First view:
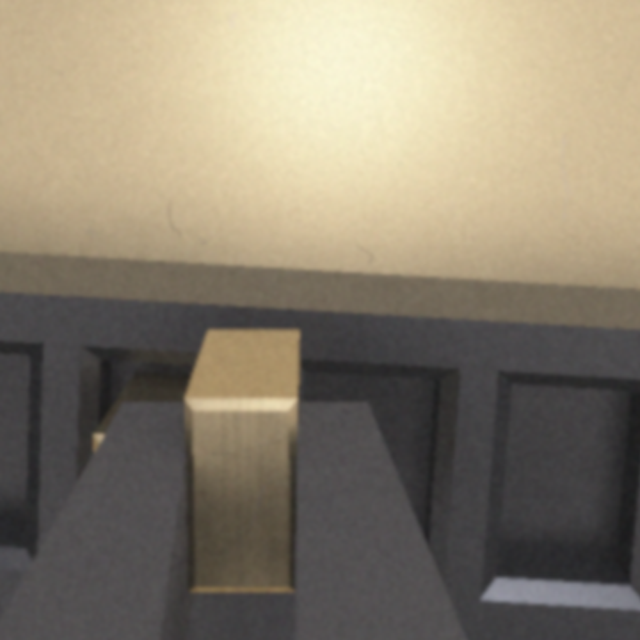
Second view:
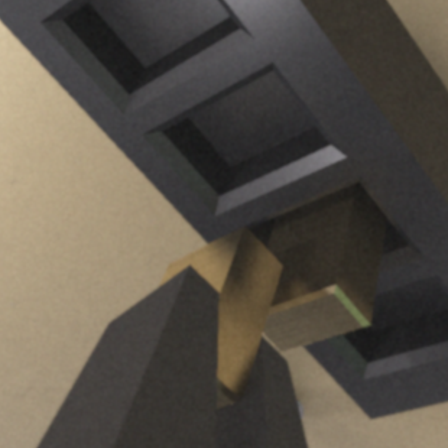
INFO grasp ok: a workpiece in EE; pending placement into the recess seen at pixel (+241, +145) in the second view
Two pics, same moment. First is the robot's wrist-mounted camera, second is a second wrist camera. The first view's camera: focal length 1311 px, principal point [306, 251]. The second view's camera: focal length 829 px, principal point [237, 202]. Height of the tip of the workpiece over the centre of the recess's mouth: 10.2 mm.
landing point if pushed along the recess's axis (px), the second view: [240, 221]
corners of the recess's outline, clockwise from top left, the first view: [304, 376], [442, 384], [428, 580], [293, 571]
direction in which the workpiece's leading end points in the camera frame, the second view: [0.25, -0.62, 0.75]

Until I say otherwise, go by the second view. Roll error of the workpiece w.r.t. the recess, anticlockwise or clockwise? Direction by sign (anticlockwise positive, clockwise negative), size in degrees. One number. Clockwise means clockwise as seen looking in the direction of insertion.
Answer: 3.1

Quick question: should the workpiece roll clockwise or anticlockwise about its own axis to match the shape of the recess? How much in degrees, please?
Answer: clockwise, 3.1 degrees
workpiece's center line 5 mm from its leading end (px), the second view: [217, 282]
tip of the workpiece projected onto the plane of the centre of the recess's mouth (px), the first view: [260, 384]
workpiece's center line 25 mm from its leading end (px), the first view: [243, 485]
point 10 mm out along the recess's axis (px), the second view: [226, 184]

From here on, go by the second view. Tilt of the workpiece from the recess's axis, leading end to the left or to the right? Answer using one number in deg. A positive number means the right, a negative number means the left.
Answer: 0.9
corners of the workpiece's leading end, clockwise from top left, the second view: [176, 262], [245, 227], [277, 261], [207, 293]
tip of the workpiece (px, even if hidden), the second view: [225, 261]

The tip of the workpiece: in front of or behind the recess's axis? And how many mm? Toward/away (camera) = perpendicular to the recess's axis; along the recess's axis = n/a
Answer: behind, 16.2 mm

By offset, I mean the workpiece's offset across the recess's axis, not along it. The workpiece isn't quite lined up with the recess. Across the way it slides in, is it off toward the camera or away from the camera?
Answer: away
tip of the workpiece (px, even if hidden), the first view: [254, 407]
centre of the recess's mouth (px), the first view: [367, 479]
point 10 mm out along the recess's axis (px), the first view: [368, 508]
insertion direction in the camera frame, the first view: [0.03, -0.15, 0.99]

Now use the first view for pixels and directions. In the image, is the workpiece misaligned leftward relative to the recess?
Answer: Yes
